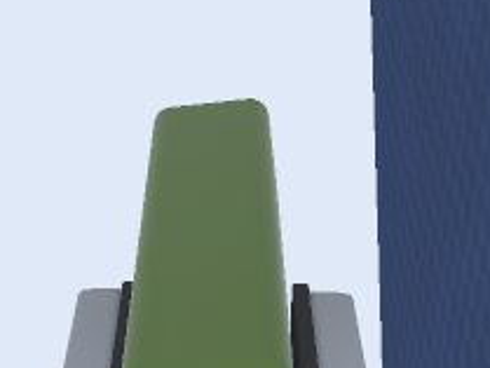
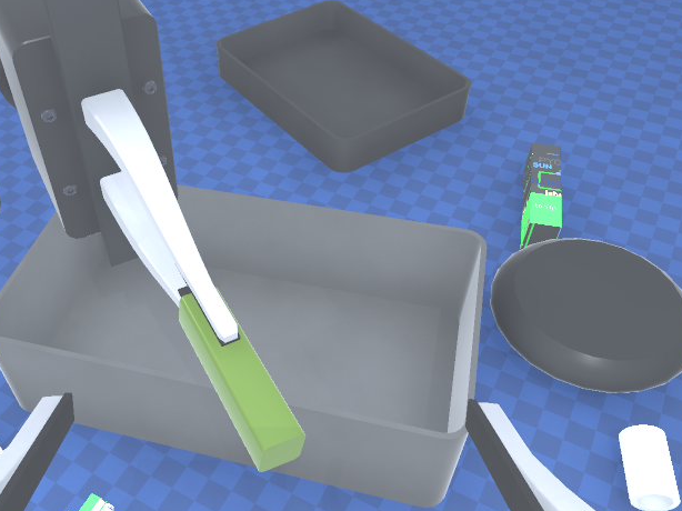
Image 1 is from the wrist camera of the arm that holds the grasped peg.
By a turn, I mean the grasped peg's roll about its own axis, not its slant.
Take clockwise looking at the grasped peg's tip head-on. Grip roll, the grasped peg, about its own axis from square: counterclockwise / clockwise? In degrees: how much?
Clockwise, 7°

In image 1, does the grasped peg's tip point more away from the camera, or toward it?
Away

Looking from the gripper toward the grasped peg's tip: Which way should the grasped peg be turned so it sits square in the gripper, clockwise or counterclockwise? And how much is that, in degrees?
Clockwise, 7°

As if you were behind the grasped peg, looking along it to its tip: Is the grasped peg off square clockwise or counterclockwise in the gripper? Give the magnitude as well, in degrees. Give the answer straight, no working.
Counterclockwise, 7°
